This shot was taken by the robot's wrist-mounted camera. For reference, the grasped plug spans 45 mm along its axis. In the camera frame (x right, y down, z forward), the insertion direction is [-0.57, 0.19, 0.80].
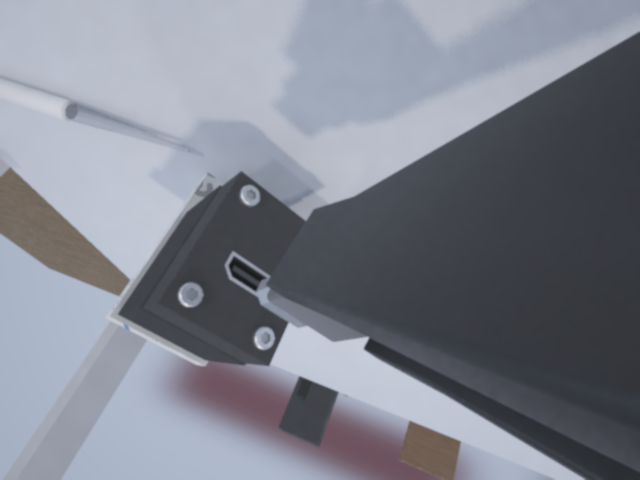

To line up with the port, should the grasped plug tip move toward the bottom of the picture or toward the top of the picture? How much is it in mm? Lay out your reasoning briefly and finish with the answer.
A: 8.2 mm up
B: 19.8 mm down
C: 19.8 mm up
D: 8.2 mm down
Tip at (283, 307), port at (251, 278)
Gap along the axis ≈ 25.9 mm
Pushed straight in, it lands at (233, 313)
Its miss has a component of 30.9 px toward the bottom of the picture
Scale that way ≈ 3.78 px/mm
Offset = 30.9 / 3.78 = 8.2 mm
So: A
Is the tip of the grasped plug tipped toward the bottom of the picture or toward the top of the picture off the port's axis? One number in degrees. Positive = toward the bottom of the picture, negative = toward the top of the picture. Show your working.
Tip at (283, 307)
10 mm back along its center line: (311, 298)
If it were straight, that would be at (309, 304)
The difference has a component of 4.7 px toward the top of the picture
At about 5.34 px/mm, that's 4.7 / 5.34 = 0.9 mm
Its rear end leans asin(0.9 / 10) = 5° that way, so its tip points toward the bottom of the picture
So: +5
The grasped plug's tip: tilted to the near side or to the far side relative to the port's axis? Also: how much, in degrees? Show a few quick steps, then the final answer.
Tip at (283, 307)
10 mm back along its center line: (311, 298)
If it were straight, that would be at (309, 304)
The difference has a component of 3.5 px to the far side
At about 4.4 px/mm, that's 3.5 / 4.4 = 0.8 mm
Its rear end leans asin(0.8 / 10) = 5° that way, so its tip points to the near side
So: near side, 5°
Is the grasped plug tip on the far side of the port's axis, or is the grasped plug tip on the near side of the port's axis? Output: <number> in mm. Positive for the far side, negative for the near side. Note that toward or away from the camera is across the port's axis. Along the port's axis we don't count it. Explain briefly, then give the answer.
Tip at (283, 307), port at (251, 278)
Gap along the axis ≈ 25.9 mm
Pushed straight in, it lands at (233, 313)
Its miss has a component of 24.0 px to the near side
Scale that way ≈ 3.5 px/mm
Offset = 24.0 / 3.5 = 6.9 mm
So: -6.9
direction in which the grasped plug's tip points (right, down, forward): [-0.61, 0.29, 0.74]
